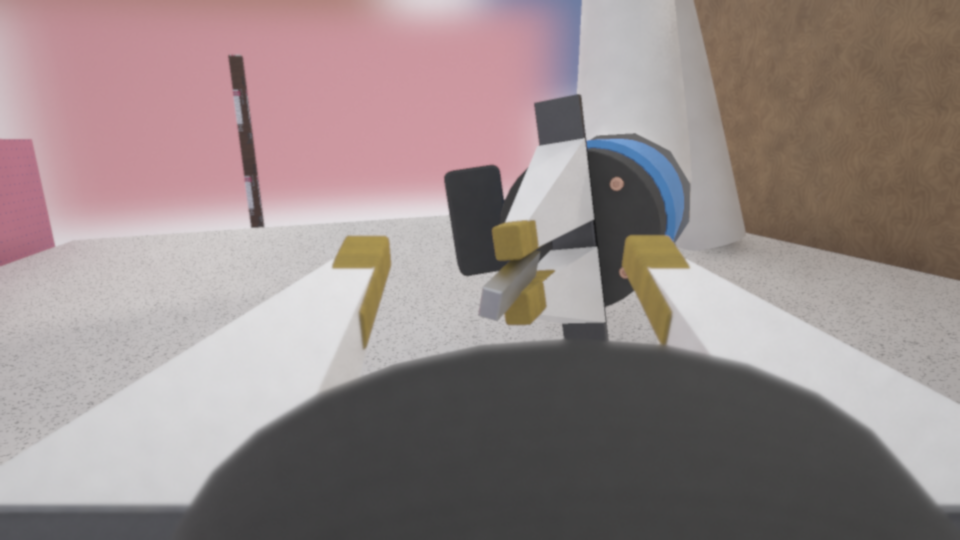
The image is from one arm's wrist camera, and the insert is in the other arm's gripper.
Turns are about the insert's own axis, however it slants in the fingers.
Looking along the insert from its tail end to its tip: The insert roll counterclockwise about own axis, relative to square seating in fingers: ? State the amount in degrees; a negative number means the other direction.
20
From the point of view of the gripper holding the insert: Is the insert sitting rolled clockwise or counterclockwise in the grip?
Counterclockwise
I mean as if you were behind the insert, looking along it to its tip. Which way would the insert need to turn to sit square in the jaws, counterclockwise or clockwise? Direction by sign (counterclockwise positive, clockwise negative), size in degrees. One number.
-20
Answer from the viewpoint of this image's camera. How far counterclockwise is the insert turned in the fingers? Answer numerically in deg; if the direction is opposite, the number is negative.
-20
